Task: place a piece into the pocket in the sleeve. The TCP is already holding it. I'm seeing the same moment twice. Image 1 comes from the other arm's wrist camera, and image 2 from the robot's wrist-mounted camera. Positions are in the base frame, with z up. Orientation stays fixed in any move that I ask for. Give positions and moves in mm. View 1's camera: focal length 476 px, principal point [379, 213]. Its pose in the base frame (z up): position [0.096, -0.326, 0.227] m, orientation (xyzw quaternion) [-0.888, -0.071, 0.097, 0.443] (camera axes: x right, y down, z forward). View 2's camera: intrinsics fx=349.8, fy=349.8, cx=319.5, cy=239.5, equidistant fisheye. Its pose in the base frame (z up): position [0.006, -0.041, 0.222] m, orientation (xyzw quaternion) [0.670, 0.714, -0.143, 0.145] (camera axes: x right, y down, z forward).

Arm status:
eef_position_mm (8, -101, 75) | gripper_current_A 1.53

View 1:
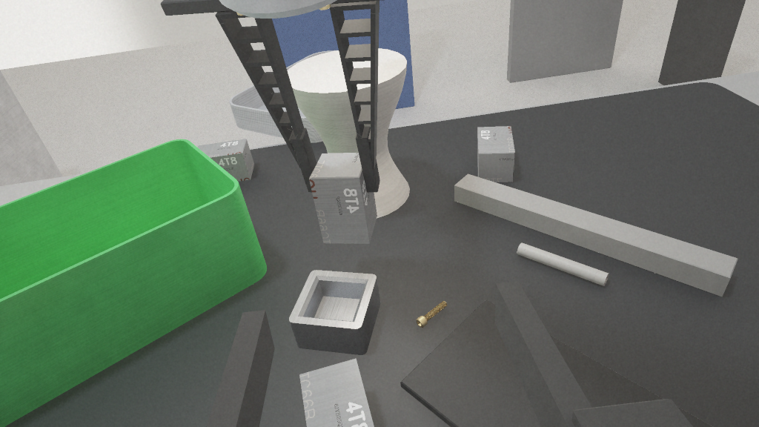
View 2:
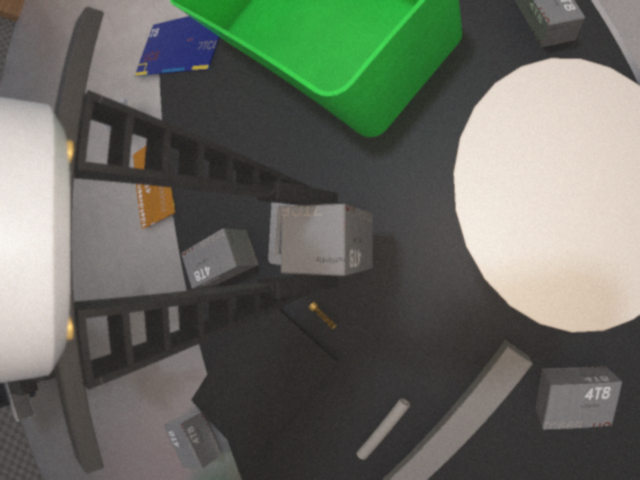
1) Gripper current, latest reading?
1.53 A
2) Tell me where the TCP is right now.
(8, -101, 75)
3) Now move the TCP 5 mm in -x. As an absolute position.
(3, -101, 75)
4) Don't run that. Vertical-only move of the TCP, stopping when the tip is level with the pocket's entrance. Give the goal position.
(8, -101, 55)
